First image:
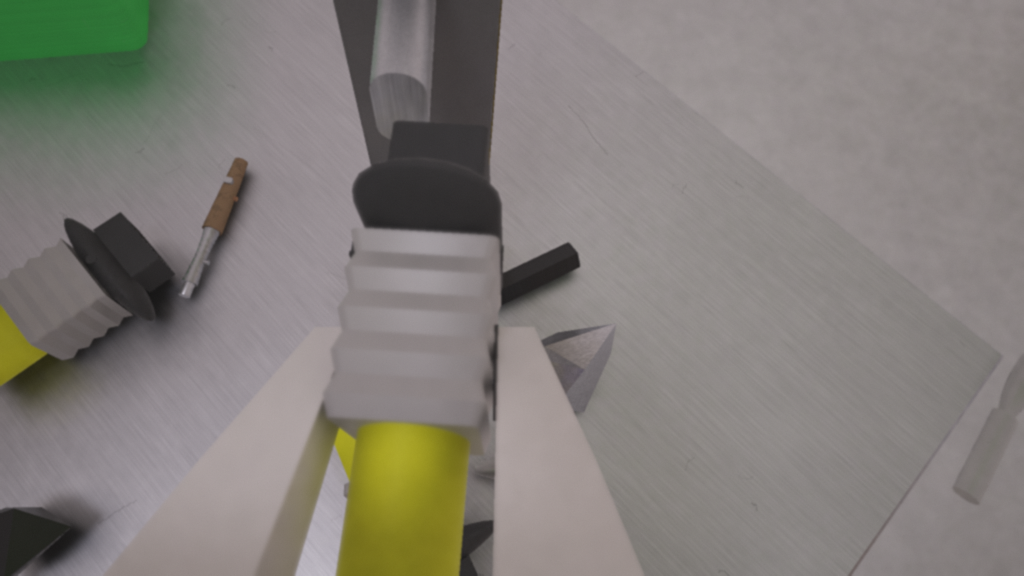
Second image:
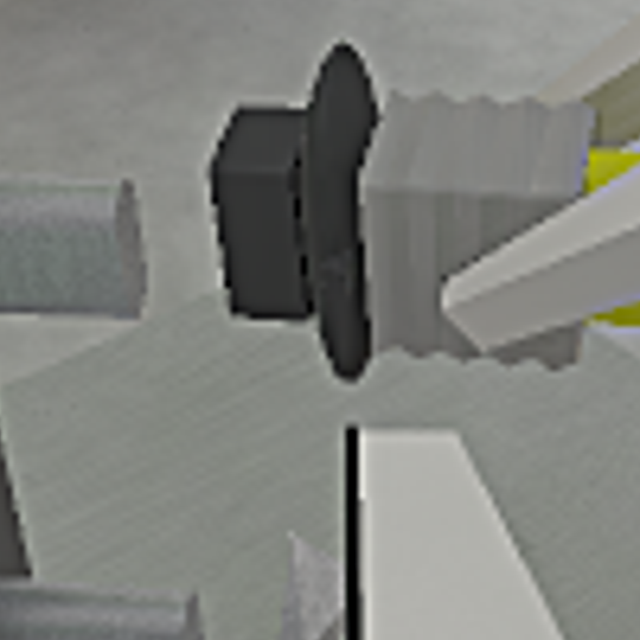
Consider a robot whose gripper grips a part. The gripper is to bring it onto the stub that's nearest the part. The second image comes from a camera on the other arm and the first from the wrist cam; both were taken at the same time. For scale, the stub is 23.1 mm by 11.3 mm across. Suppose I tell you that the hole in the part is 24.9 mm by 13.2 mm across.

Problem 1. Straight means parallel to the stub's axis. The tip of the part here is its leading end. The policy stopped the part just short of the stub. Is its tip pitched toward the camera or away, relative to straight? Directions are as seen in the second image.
Its tip is pitched away from the camera.
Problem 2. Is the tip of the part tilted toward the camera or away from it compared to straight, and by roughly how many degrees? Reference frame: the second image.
Away from the camera, 3.0°
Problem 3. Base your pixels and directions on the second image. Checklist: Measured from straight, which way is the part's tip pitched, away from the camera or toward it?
The tip is pitched 3.0° away from the camera.
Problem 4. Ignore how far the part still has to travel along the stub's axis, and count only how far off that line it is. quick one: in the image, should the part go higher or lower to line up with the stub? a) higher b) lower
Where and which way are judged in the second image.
b
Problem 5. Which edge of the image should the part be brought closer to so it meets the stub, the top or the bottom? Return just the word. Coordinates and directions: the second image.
bottom
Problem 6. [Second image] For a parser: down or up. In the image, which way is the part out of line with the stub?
up
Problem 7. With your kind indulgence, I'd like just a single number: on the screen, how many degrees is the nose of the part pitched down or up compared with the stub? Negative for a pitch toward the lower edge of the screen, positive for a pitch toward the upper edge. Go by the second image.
+2.2°
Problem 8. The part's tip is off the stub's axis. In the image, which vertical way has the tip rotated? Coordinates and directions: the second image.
Up
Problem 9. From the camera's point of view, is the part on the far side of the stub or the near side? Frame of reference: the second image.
The far side
